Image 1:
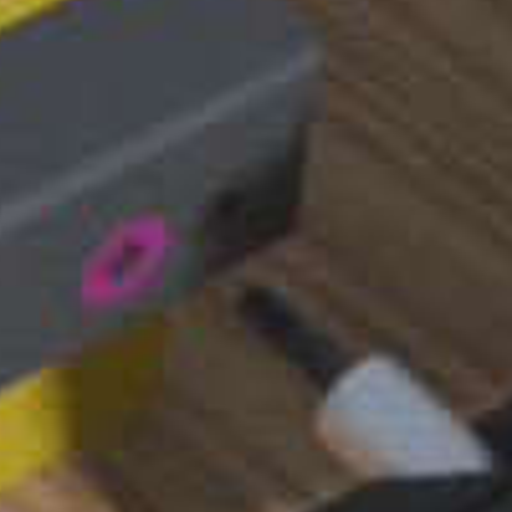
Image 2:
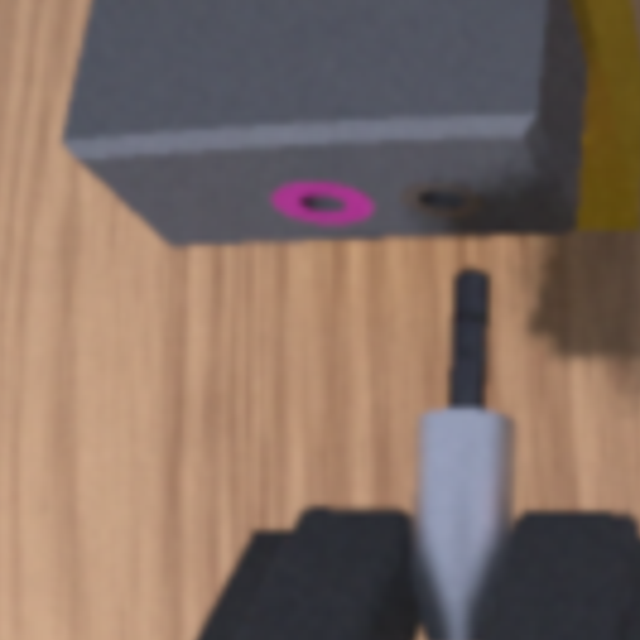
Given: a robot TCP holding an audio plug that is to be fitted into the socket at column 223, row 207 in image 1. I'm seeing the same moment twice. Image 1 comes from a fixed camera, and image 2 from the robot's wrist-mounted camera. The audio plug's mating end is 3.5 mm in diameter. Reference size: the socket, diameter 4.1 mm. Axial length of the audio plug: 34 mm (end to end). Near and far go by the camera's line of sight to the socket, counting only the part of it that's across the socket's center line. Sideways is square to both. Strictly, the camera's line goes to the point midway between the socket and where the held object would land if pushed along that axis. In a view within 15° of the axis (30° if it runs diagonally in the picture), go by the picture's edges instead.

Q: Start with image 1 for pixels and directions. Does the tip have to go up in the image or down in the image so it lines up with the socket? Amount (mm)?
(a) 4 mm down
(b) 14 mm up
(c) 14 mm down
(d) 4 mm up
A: d
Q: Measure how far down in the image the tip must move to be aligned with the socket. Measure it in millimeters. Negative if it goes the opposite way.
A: -4
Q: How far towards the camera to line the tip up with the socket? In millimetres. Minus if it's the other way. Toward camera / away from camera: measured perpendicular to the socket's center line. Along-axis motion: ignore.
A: 8
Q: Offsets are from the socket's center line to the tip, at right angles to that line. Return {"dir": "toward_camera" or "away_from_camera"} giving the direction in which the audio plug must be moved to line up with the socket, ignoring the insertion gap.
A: {"dir": "toward_camera"}
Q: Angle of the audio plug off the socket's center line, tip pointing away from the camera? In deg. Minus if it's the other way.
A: -2
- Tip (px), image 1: (249, 296)
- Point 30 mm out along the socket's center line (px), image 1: (454, 427)
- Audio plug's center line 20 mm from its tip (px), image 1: (402, 441)
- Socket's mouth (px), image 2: (441, 199)
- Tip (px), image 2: (472, 272)
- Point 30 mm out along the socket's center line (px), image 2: (414, 546)
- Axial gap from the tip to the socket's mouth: 3 mm
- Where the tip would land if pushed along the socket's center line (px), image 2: (475, 238)
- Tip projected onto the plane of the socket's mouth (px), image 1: (224, 273)
